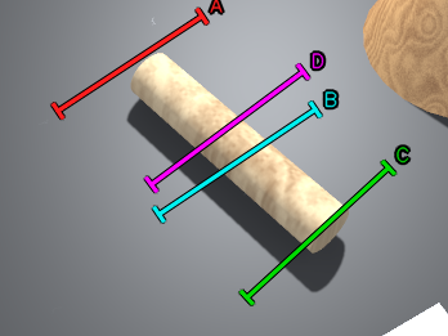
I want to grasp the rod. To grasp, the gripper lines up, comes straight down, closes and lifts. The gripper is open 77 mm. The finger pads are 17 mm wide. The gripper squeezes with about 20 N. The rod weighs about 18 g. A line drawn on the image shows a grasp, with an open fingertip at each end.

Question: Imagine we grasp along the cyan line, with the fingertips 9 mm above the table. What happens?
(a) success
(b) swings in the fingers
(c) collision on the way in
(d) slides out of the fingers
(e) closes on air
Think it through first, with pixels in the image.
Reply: Open fingertips: (159, 214) and (315, 109)
Way in: clear.
The fingers overlap it by 11 mm from their tips.
Width at the pads: 20 mm
Once gripped, the pads press on it head-on.
Weight: about 18 g
Center of mass: (233, 147), 6 mm horizontally from the middle of where it's gripped
The pads can hold that.
Answer: a
